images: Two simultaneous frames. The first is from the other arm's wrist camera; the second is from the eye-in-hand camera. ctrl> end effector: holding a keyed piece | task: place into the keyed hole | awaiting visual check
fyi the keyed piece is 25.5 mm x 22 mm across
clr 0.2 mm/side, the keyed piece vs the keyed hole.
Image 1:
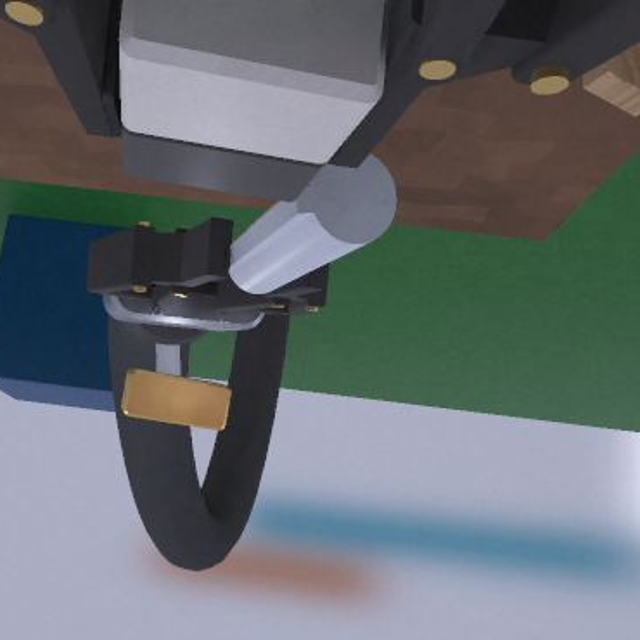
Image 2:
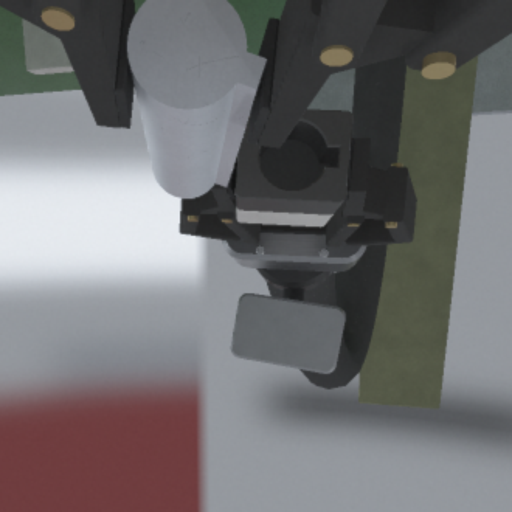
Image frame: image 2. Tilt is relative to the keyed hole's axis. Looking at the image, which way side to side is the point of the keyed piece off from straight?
Left

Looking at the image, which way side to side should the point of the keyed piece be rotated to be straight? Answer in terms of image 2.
Right

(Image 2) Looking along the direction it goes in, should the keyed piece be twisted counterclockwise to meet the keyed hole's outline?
Yes.

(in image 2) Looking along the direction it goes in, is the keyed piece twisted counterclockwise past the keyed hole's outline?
No.

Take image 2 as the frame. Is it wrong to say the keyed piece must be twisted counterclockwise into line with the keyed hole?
No

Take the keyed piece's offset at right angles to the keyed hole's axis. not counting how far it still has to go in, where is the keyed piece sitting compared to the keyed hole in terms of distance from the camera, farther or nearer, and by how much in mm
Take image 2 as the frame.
nearer, 4.7 mm

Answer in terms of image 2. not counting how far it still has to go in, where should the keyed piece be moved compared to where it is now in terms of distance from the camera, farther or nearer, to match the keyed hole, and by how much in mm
farther, 4.7 mm

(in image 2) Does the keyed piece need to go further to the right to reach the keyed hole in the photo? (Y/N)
Y
